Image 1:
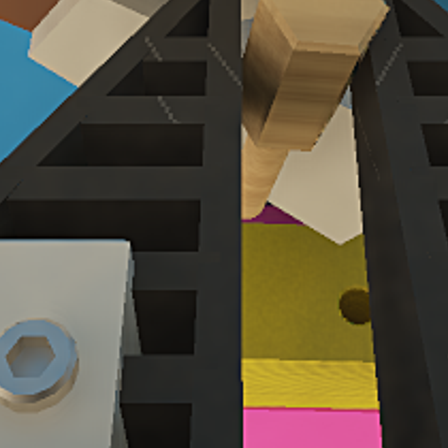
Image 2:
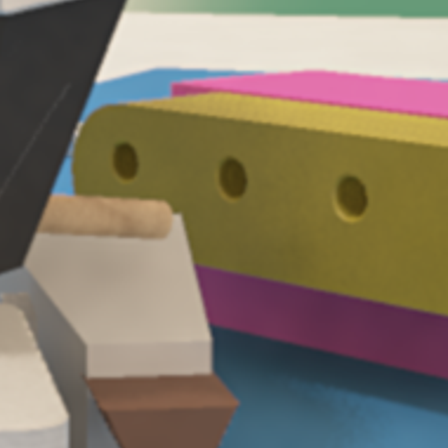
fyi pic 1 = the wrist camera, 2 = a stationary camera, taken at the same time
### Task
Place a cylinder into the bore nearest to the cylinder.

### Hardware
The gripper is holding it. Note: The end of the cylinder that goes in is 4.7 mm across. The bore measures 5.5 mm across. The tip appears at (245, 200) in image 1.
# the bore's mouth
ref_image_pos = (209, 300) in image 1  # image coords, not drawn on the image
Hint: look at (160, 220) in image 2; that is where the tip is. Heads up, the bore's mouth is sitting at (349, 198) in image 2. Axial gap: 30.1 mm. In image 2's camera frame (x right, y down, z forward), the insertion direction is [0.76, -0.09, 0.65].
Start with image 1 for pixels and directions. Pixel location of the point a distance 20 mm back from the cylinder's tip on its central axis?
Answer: (273, 130)

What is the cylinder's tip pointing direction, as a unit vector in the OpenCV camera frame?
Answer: [-0.14, 0.50, 0.86]

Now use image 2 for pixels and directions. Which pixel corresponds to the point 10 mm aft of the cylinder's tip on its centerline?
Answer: (95, 216)

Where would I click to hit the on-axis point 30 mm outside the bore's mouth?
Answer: (179, 223)

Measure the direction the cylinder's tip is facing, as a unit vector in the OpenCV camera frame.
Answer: [0.80, 0.06, 0.60]

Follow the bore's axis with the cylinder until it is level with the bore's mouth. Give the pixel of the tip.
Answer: (330, 194)

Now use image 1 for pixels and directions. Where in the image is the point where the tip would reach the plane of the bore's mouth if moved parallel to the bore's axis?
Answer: (231, 301)

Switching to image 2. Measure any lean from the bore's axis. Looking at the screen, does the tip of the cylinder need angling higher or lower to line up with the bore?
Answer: Higher

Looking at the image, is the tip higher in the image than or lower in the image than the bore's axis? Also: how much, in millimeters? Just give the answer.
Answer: 0.7 mm higher

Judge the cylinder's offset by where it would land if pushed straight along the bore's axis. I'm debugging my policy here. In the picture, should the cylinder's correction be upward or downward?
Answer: Downward

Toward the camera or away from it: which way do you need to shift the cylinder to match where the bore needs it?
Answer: Toward

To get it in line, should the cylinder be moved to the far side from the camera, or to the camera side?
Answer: To the camera side, 3.2 mm.

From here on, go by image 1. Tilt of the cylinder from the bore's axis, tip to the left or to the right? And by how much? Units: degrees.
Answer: 5.1 deg left
